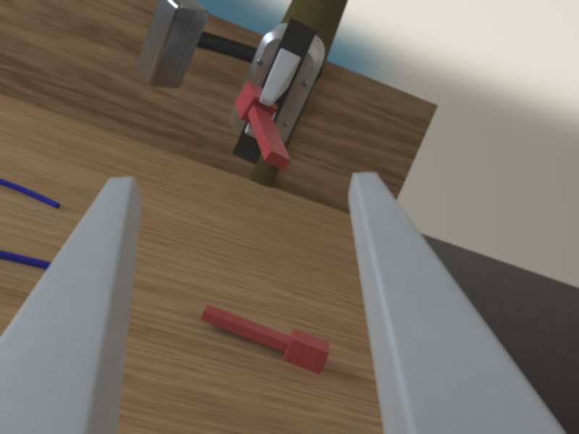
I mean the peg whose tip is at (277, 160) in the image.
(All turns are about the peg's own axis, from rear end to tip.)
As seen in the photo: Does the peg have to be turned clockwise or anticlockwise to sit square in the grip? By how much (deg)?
anticlockwise, 9.1 deg
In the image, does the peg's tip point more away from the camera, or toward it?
toward
